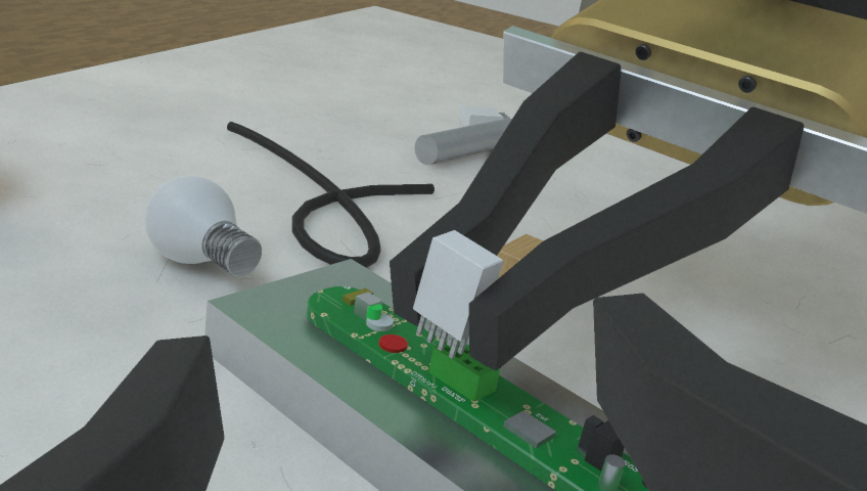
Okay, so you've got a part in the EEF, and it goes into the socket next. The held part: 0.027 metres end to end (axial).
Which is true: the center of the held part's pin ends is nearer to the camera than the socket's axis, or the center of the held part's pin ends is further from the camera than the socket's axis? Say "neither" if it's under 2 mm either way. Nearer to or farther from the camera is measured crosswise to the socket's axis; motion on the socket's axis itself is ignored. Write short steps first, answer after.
Bottom at [439, 343], socket at [467, 356]
Gap along the axis ≈ 7.8 mm
Pushed straight in, it lands at [434, 370]
Its miss has a component of 20.4 px nearer to the camera
Scale that way ≈ 2.11 px/mm
Offset = 20.4 / 2.11 = 9.7 mm
Answer: nearer
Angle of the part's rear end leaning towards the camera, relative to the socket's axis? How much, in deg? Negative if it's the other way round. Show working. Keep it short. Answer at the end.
If it were straight, the part would be seen about 60° from end-on
It's seen about 57° from end-on
Its rear end leans 60 - 57 = 3° nearer to the camera, so its bottom points further from the camera
Answer: 3
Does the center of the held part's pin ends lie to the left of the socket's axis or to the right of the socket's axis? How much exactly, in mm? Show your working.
Bottom at [439, 343], socket at [467, 356]
Gap along the axis ≈ 7.8 mm
Pushed straight in, it lands at [434, 370]
Its miss has a component of 29.3 px to the left
Scale that way ≈ 4.02 px/mm
Offset = 29.3 / 4.02 = 7.3 mm
Answer: 7.3 mm left
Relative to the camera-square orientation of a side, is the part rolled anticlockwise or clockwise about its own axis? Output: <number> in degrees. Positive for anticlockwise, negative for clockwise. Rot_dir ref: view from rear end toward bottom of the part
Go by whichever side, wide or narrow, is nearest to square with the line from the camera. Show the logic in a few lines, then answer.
Across its bottom, its midline runs from [422, 330] to [457, 355]
Square to the camera, that would run from [416, 336] to [462, 350]
So it's rolled about 30° clockwise
Answer: -30
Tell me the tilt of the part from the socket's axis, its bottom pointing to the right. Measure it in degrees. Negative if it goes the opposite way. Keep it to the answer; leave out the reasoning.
-5
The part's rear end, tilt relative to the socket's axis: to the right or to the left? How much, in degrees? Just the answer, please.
5° right
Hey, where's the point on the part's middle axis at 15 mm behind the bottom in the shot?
[455, 291]
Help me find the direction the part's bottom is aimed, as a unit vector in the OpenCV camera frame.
[-0.24, 0.85, 0.46]
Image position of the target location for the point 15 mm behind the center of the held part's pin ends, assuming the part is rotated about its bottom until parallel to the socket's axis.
[450, 288]
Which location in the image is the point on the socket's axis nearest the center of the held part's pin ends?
[472, 329]
